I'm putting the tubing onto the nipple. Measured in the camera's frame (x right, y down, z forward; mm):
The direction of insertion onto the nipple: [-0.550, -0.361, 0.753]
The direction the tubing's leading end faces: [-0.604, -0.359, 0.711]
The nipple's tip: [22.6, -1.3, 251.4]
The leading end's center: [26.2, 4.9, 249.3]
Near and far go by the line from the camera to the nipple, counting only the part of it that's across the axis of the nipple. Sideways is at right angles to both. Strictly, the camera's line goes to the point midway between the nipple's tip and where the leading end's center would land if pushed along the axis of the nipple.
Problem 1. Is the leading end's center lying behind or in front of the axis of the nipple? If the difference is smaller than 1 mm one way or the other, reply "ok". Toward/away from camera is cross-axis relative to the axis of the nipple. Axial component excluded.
behind

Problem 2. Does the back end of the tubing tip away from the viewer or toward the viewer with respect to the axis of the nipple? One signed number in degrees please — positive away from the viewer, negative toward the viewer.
4

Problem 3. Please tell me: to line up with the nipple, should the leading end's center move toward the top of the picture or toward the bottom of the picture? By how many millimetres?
3.5 mm up

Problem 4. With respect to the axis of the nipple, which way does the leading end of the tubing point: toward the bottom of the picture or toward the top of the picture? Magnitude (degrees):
2° down
